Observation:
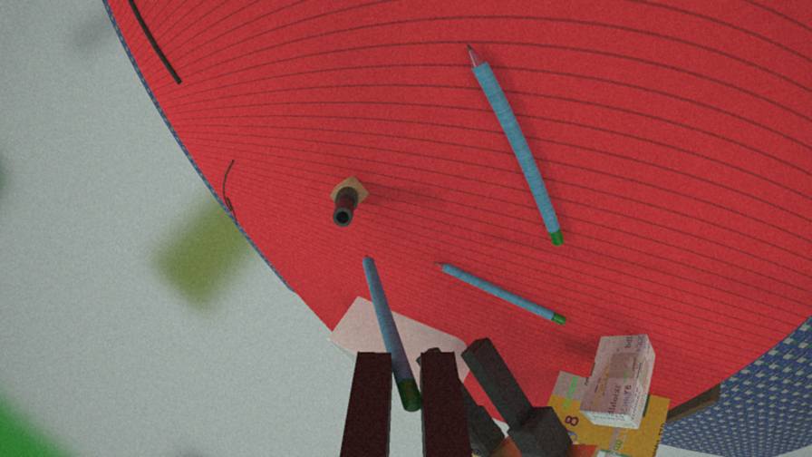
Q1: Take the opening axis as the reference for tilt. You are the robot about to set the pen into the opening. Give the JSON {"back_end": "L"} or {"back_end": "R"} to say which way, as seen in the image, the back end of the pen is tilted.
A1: {"back_end": "R"}
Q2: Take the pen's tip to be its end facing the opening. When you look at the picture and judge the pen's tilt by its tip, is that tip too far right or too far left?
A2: The tip is too far left.
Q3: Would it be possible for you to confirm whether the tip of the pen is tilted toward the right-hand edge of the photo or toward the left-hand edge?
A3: It is tilted toward the left-hand edge.
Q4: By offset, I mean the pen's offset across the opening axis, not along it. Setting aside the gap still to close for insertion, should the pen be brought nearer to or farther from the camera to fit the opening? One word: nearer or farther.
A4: nearer
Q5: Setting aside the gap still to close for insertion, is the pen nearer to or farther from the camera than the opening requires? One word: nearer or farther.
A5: farther
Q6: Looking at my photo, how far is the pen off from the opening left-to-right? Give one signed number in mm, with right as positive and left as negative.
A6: +17.2 mm
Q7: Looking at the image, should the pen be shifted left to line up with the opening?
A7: Yes
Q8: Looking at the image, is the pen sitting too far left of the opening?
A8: No
